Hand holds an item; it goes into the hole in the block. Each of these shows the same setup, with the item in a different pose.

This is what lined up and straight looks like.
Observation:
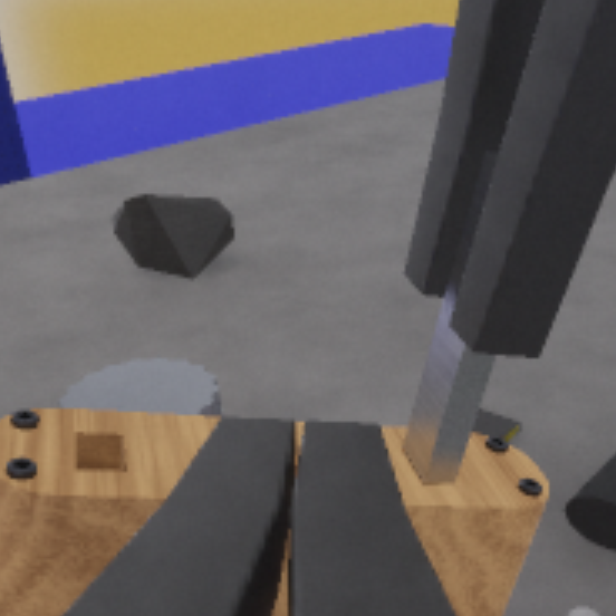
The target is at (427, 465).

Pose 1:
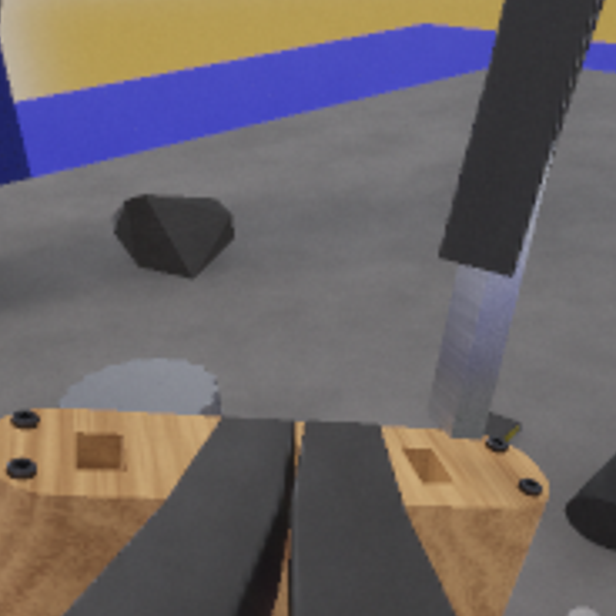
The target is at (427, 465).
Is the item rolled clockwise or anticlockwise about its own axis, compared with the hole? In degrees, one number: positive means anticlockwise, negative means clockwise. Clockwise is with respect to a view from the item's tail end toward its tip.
-0.6
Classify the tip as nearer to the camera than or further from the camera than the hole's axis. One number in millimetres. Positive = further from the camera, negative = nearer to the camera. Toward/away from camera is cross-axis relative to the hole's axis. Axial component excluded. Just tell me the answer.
4
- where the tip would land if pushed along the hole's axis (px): (443, 460)
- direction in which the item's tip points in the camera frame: [-0.16, 0.92, 0.36]
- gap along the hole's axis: 7 mm

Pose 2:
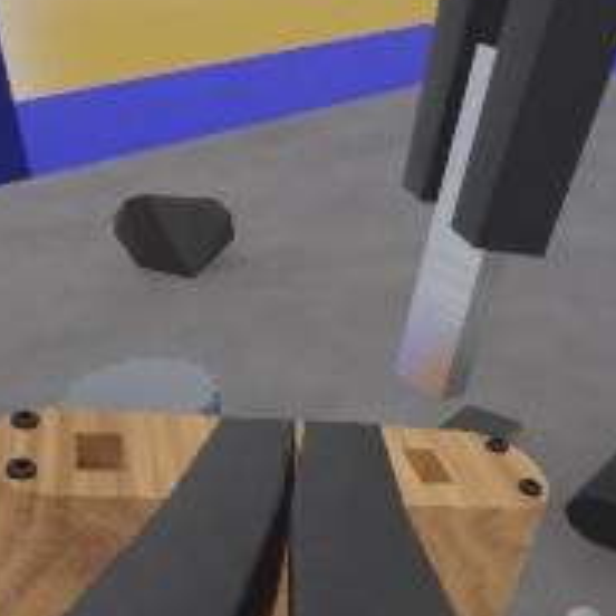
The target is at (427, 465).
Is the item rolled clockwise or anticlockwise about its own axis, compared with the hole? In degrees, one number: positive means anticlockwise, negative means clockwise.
25.0
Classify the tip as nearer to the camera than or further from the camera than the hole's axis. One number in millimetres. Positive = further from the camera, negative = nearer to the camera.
2
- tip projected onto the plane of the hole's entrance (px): (408, 453)
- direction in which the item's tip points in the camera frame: [-0.20, 0.87, 0.46]
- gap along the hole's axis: 14 mm

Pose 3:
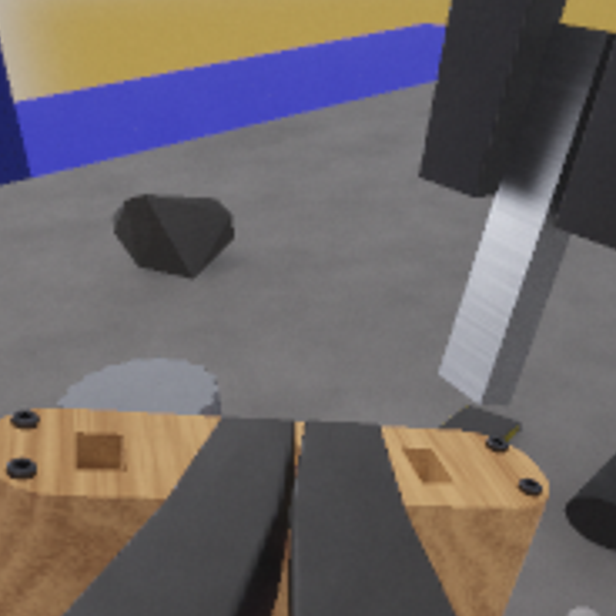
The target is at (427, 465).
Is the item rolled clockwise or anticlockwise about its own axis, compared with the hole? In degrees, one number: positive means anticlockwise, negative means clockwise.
12.1
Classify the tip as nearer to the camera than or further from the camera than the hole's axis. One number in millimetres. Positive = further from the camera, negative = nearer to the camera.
-7
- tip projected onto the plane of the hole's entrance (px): (440, 491)
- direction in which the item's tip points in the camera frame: [-0.25, 0.89, 0.39]
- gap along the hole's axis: 19 mm

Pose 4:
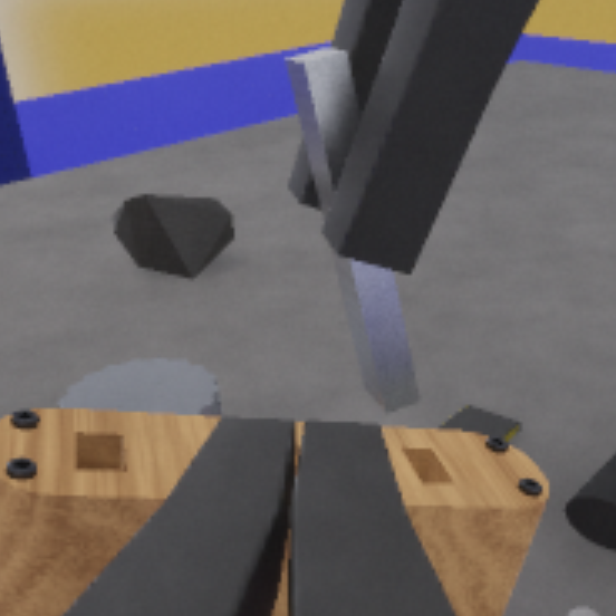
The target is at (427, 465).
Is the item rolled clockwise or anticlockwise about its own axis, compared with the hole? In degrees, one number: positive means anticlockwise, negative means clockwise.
1.1
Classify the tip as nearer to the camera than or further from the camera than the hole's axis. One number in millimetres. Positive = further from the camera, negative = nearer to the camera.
-5
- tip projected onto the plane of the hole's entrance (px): (373, 463)
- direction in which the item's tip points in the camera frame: [0.23, 0.86, 0.46]
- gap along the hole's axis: 13 mm

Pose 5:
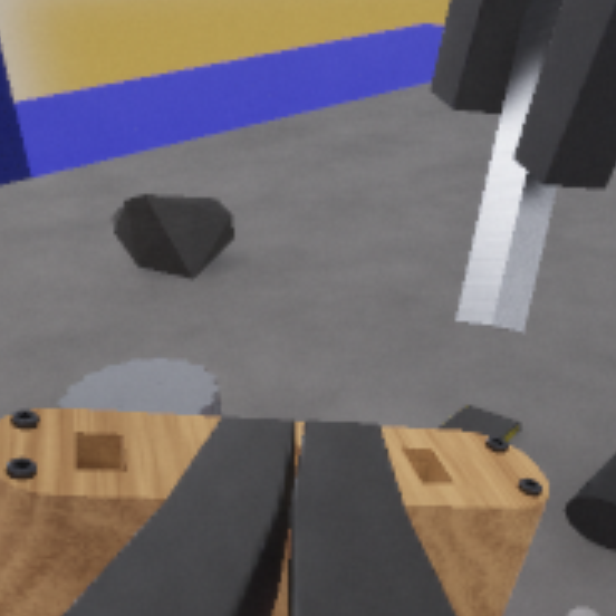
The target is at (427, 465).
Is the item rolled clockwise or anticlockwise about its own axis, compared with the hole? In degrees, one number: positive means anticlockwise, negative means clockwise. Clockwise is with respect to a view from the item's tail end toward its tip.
2.1
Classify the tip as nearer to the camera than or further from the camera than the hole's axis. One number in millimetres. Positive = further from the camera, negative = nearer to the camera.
1
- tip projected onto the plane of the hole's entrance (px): (444, 466)
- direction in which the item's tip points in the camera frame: [-0.20, 0.97, 0.10]
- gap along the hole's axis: 26 mm

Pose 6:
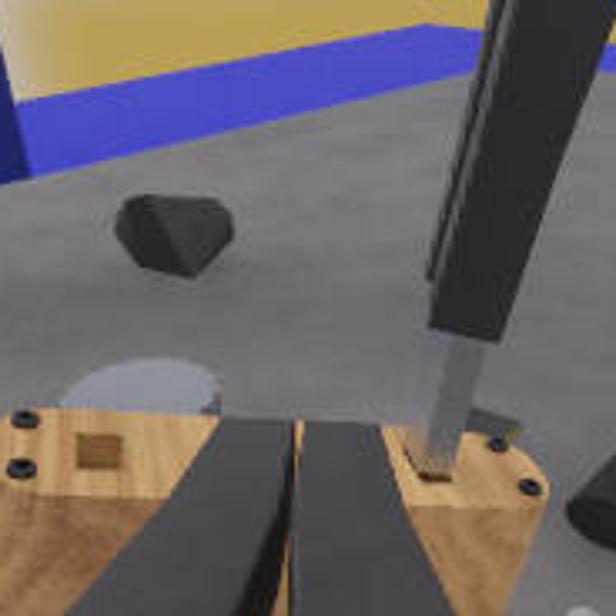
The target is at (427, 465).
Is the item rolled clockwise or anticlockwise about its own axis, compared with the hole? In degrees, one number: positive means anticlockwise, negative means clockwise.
-5.8
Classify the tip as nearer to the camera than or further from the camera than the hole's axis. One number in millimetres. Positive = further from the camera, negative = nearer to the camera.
1
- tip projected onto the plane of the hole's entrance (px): (424, 460)
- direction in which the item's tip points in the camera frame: [-0.19, 0.89, 0.42]
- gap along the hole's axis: 1 mm

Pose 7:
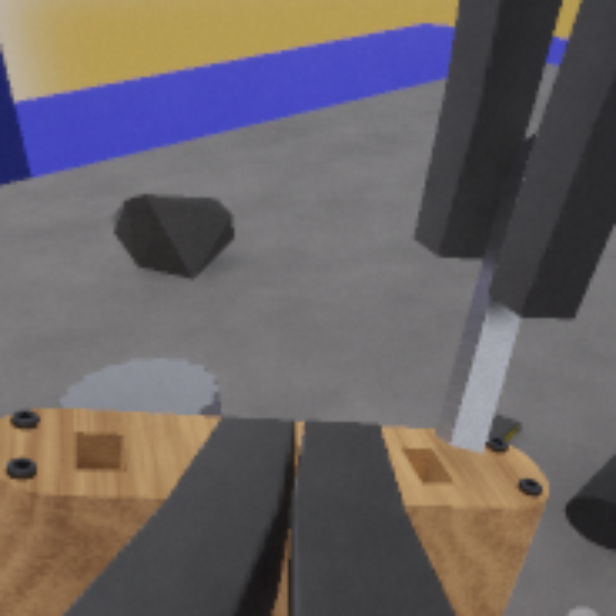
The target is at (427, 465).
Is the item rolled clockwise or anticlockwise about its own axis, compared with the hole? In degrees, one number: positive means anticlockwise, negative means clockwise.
-12.9
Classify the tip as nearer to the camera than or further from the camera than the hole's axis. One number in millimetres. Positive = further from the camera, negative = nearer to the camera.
3
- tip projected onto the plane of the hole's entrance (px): (451, 464)
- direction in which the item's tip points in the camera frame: [-0.25, 0.96, 0.10]
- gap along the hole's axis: 4 mm
